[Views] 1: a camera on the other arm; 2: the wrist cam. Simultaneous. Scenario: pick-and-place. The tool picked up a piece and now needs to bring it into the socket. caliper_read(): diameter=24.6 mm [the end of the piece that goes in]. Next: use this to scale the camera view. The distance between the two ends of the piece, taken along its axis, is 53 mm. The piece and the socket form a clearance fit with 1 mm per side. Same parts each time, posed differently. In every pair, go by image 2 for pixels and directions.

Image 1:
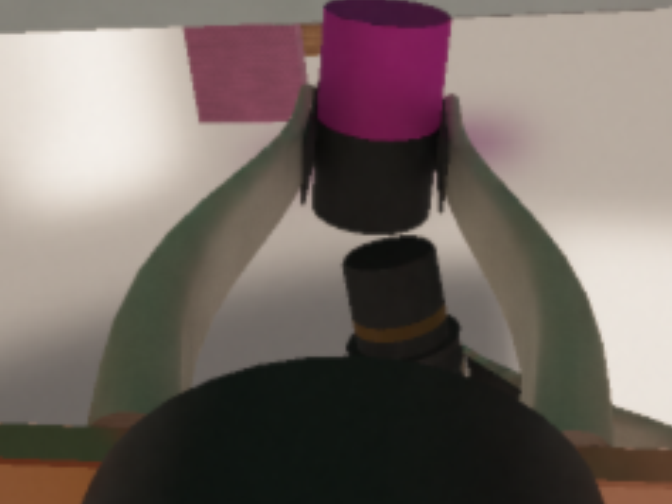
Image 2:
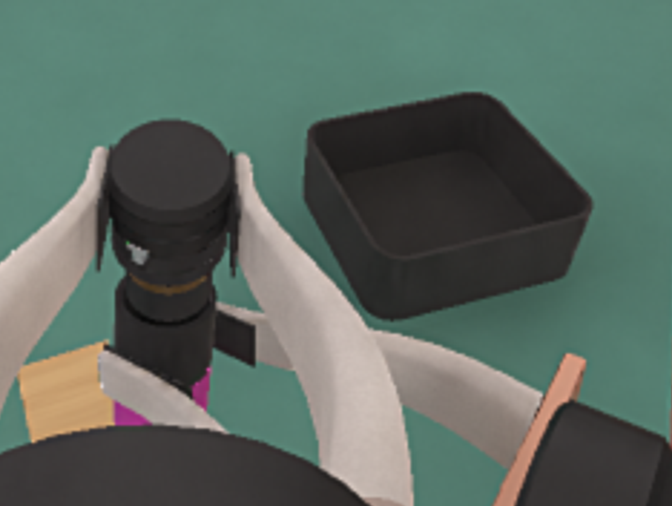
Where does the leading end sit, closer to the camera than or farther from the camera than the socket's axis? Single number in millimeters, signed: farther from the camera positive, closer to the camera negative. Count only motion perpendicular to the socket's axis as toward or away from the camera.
-7.2

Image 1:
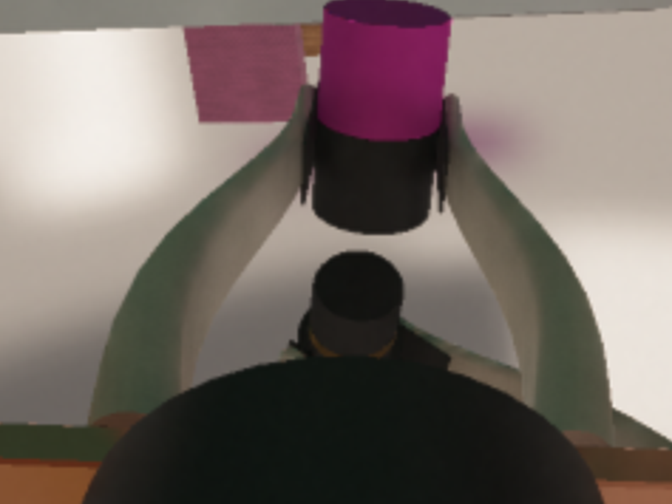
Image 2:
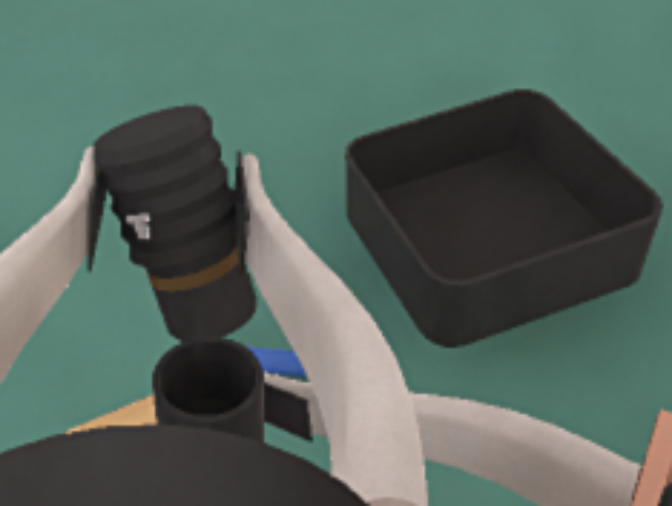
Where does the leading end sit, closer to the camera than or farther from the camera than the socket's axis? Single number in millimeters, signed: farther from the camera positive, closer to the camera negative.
-0.2
